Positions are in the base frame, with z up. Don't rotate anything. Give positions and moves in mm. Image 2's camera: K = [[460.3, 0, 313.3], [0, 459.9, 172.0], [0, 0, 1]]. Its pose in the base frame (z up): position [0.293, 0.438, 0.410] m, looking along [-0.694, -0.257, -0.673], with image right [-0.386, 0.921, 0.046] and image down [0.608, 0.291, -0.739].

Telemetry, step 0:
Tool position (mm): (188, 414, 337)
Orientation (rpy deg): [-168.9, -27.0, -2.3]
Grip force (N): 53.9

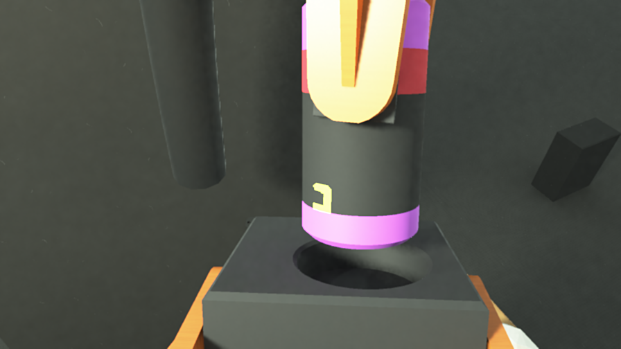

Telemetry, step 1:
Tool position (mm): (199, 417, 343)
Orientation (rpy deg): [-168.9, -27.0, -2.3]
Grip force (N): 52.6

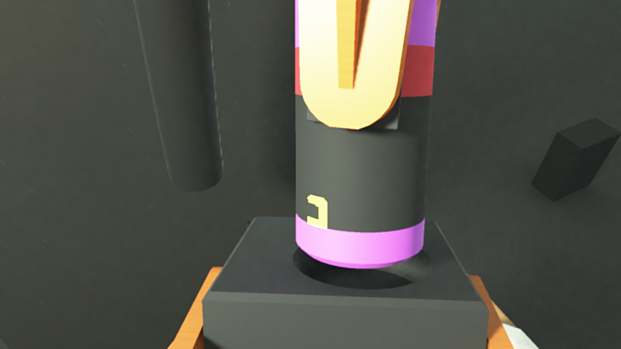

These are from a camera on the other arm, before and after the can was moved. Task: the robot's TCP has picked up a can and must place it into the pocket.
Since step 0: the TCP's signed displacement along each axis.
(11, 3, 6)
